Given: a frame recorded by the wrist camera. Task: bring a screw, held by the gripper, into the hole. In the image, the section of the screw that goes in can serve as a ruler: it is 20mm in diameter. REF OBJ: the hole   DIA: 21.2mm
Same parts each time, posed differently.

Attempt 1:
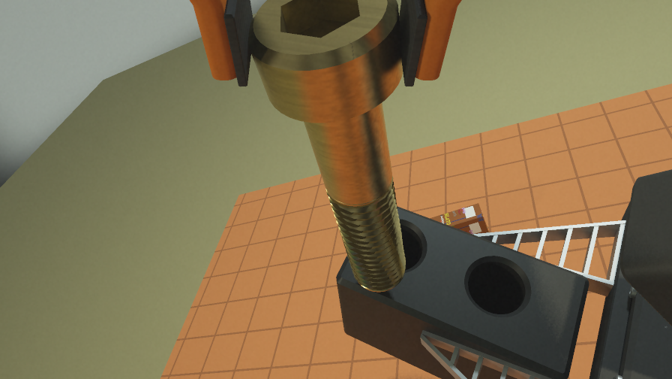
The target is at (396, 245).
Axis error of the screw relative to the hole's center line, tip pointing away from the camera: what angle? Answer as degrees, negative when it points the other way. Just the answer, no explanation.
-4
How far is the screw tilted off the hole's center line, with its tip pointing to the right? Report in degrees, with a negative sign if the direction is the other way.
8

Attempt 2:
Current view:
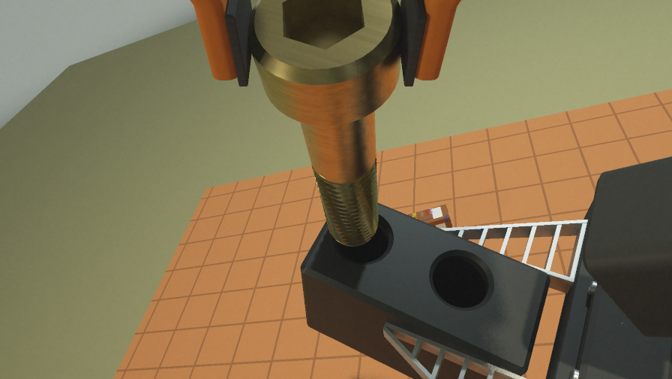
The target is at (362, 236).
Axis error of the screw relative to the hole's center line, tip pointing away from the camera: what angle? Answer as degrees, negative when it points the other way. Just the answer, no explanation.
7
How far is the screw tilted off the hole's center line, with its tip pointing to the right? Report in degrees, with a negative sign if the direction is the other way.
5

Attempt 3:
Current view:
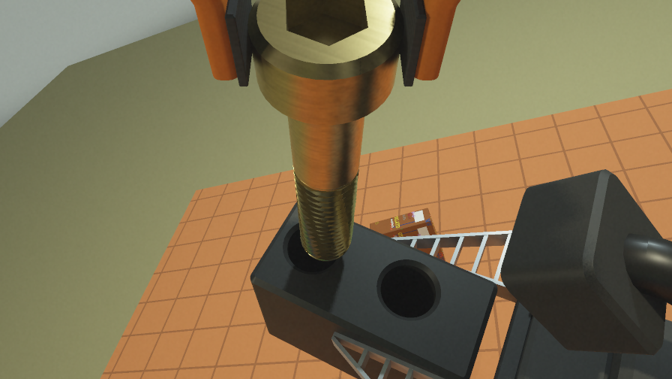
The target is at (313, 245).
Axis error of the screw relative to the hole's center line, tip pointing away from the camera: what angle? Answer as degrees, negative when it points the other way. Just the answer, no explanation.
3
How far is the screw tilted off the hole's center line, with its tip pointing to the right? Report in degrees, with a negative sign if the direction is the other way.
0

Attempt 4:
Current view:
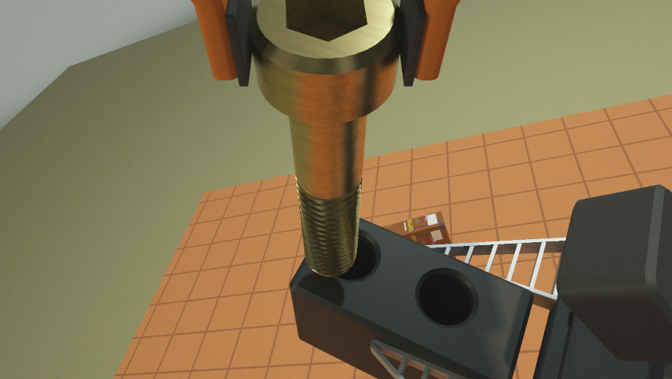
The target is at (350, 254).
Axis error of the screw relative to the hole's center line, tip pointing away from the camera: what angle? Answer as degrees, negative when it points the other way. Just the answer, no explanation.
0
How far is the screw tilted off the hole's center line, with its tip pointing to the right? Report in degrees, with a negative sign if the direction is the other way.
1

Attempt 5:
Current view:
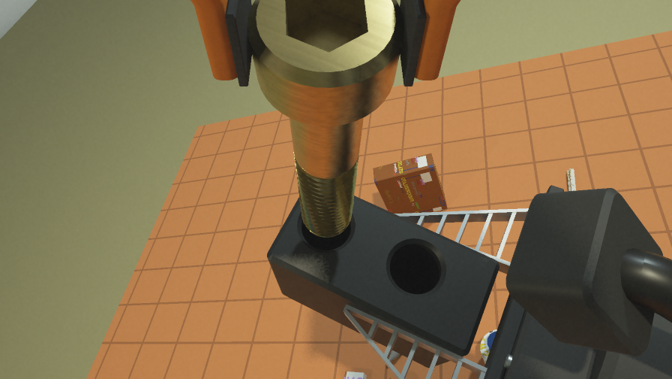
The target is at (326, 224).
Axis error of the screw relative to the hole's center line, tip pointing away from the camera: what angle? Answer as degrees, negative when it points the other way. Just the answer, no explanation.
0
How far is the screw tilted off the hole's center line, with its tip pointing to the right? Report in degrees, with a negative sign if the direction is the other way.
0

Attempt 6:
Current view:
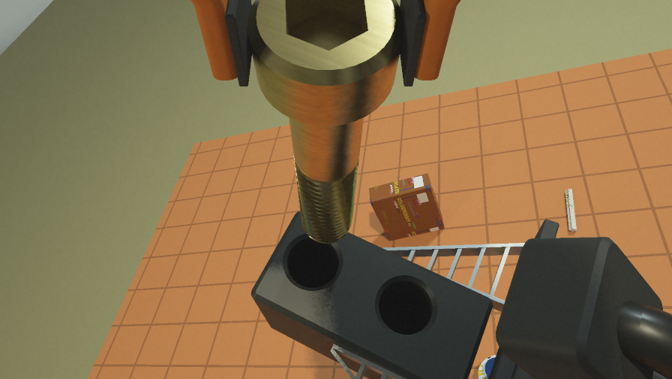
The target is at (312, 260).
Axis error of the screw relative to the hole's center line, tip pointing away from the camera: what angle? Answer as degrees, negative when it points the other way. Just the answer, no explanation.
0
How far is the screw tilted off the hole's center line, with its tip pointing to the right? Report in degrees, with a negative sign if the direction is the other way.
0

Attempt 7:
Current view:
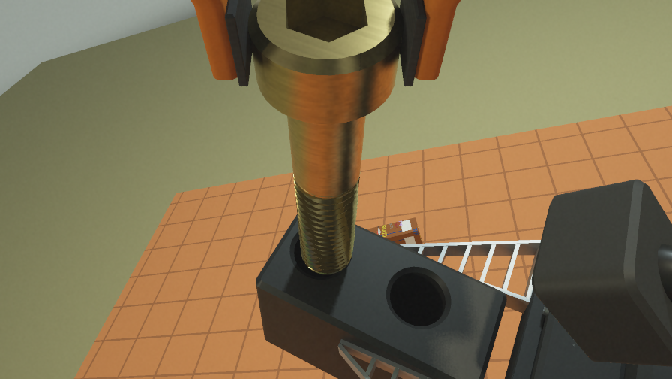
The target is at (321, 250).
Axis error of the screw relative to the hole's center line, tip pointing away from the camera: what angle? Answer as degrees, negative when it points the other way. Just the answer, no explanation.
1
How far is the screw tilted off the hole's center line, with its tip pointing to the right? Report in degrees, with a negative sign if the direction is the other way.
3

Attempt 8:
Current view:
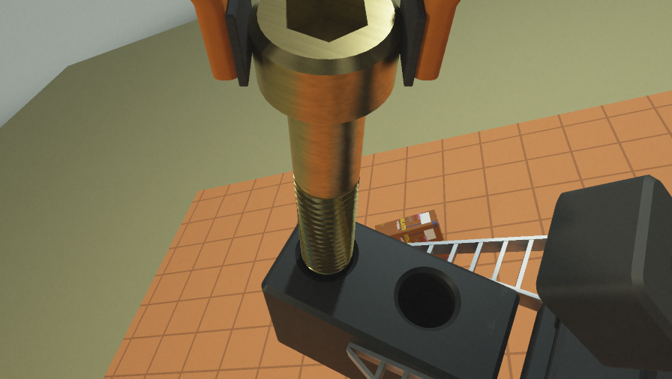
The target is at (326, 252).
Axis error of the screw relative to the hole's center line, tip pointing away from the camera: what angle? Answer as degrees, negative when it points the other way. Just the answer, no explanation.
0
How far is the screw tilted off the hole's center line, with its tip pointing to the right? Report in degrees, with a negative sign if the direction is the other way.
0
